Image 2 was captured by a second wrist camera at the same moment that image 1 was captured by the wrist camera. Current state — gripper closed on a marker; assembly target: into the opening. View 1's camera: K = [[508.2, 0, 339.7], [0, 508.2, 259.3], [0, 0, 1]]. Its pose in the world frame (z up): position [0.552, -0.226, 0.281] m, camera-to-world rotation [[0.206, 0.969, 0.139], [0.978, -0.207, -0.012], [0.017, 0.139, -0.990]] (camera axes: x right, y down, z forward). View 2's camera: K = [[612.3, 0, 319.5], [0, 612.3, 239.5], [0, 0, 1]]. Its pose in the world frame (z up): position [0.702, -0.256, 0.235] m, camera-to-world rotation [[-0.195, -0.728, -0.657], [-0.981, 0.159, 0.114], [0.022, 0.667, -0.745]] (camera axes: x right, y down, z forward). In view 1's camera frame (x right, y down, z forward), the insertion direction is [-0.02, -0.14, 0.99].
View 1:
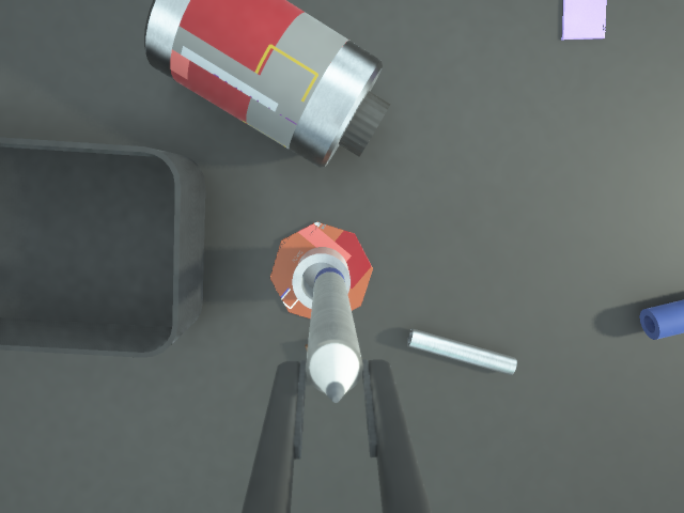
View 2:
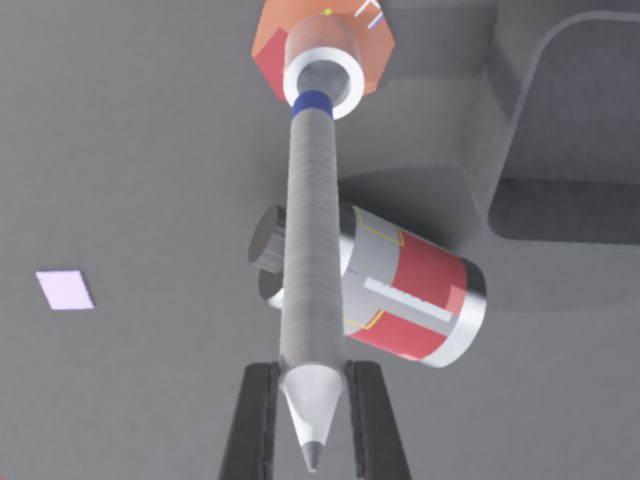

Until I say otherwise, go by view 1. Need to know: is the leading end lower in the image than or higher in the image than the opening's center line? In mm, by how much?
Higher, 2.4 mm
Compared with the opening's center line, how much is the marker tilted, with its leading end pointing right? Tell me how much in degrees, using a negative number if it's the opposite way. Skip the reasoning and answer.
-1
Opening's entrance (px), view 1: (321, 282)
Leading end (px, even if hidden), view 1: (329, 282)
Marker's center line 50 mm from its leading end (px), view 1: (330, 306)
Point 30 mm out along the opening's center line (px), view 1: (320, 294)
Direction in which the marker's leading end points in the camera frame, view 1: [-0.03, -0.14, 0.99]
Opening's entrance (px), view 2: (323, 85)
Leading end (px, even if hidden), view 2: (312, 107)
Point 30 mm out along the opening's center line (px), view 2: (326, 129)
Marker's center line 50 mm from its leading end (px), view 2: (312, 193)
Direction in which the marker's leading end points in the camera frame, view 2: [-0.01, -0.66, 0.75]
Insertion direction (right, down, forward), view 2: [-0.02, -0.67, 0.74]
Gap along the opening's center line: 11.5 mm
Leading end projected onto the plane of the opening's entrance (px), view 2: (312, 91)
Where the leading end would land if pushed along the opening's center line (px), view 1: (329, 277)
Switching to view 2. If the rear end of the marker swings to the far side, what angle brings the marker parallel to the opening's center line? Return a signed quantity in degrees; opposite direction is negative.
0
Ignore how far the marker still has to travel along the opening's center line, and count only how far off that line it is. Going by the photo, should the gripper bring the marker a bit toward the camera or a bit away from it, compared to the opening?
A bit toward the camera, 2.2 mm.
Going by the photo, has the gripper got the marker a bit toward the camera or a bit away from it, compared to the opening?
A bit away from the camera, 2.2 mm.
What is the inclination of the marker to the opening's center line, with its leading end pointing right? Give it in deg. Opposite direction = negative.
+1
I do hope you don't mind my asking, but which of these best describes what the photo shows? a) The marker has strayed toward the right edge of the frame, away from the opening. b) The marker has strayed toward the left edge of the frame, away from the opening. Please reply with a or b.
b
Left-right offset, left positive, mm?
4.2 mm
